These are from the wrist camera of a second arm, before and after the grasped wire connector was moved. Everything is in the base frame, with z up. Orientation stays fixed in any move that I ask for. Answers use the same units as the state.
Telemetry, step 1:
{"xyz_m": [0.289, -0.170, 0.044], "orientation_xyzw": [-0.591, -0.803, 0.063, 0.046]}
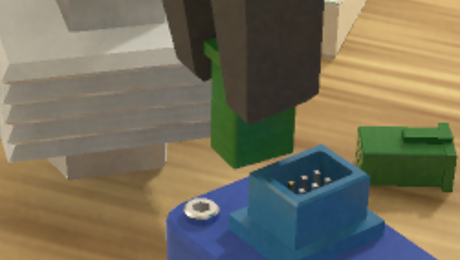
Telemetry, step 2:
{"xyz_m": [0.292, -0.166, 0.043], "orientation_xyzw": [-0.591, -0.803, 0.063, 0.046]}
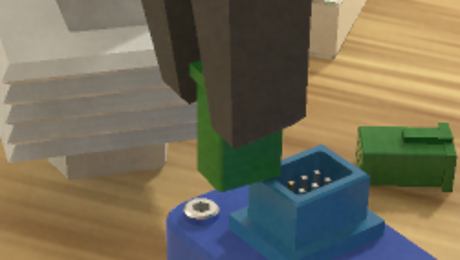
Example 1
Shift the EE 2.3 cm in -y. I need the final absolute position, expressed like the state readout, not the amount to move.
[0.292, -0.189, 0.043]
